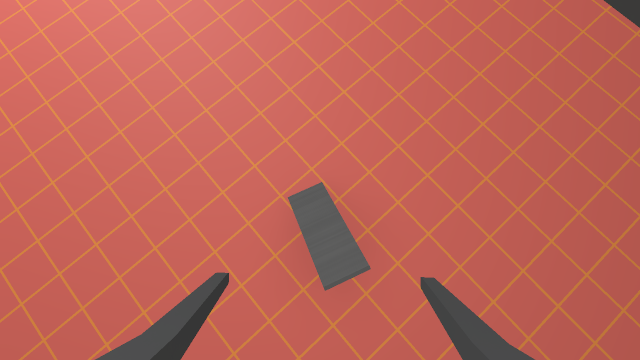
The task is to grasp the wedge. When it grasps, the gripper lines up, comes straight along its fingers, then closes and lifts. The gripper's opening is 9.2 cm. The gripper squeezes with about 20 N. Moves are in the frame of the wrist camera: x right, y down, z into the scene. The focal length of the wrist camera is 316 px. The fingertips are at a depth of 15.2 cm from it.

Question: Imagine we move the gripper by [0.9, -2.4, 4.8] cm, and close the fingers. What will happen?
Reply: It's held firmly, and lifts cleanly.
